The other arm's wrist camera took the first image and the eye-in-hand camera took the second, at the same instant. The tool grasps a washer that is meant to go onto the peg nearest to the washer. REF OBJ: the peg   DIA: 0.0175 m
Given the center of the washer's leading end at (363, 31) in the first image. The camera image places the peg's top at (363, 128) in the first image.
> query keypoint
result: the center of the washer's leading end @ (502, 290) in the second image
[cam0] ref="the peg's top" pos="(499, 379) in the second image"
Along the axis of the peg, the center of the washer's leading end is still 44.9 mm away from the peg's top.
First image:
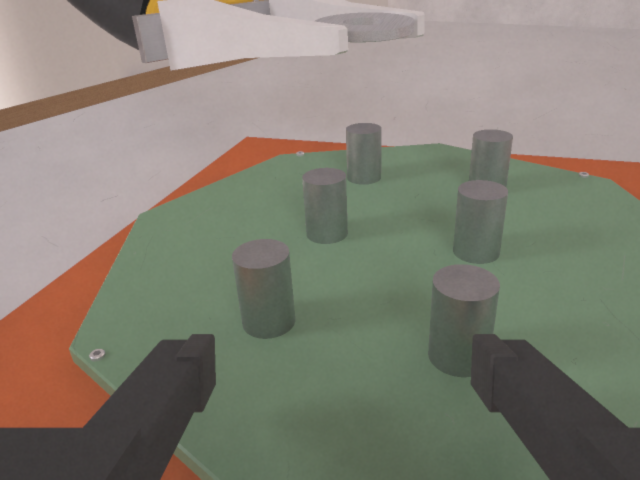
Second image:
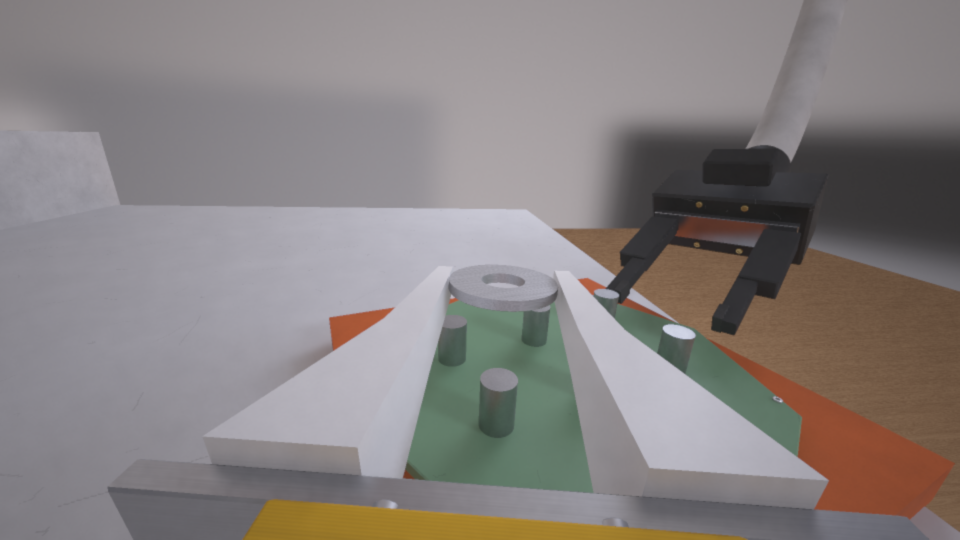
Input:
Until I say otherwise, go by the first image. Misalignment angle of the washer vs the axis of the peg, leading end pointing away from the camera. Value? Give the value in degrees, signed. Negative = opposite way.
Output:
2
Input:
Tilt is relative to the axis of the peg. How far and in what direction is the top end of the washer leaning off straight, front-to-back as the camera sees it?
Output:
2° toward the camera
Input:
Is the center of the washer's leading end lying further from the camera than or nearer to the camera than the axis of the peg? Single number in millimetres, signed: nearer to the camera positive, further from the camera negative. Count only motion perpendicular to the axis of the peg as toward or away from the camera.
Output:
-0.7
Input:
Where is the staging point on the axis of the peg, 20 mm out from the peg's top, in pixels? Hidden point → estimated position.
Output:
(363, 87)
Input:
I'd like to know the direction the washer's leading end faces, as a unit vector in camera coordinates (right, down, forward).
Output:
[0.04, 0.85, 0.53]
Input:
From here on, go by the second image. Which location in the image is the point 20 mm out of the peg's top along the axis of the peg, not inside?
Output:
(501, 341)
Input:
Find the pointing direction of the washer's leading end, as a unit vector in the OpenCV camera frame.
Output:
[-0.05, 0.95, 0.30]
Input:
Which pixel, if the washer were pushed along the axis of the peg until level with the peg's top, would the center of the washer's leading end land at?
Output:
(497, 379)
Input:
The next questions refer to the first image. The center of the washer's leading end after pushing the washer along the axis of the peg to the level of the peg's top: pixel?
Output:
(364, 127)
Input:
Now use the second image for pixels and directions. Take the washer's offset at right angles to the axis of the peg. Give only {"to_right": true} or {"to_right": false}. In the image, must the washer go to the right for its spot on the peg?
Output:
{"to_right": true}
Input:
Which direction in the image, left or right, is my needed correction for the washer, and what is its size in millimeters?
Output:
Right, 0.9 mm
